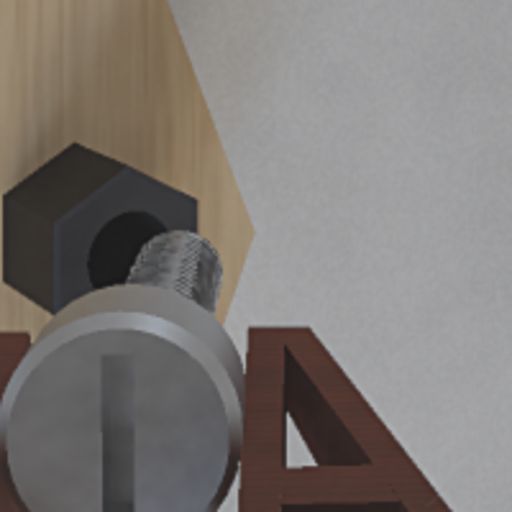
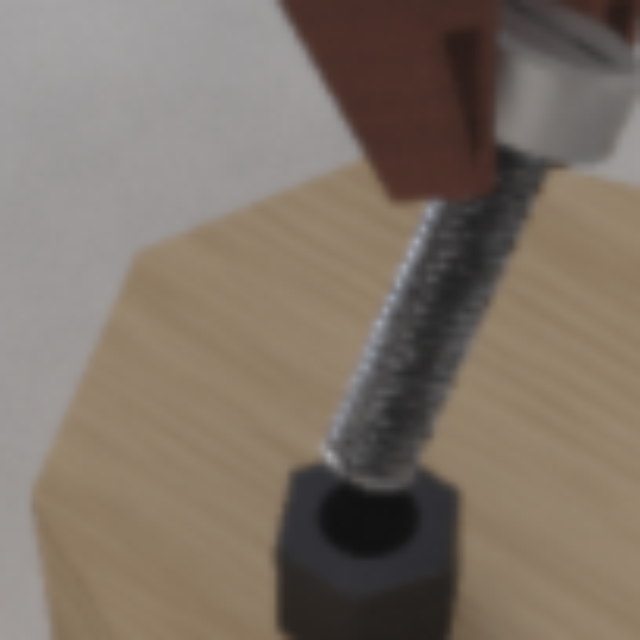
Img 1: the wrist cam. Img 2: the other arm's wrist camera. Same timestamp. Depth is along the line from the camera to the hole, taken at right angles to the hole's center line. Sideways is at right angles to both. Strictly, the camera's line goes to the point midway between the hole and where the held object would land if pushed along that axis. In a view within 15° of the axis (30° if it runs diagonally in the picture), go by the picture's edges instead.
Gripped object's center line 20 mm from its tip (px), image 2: [459, 254]
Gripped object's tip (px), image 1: [178, 274]
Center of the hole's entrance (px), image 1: [130, 257]
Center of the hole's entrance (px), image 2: [368, 517]
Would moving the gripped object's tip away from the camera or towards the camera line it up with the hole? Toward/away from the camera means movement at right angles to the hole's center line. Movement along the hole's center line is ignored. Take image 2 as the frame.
Away
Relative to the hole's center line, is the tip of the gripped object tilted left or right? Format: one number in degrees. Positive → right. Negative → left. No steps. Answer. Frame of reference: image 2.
-22
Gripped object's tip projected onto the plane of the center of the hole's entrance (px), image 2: [366, 524]
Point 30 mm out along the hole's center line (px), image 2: [365, 282]
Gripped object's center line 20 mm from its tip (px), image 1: [153, 343]
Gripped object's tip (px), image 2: [365, 465]
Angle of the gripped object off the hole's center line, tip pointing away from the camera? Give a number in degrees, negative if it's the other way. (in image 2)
-25
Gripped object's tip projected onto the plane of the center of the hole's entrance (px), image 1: [137, 252]
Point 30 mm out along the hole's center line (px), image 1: [308, 352]
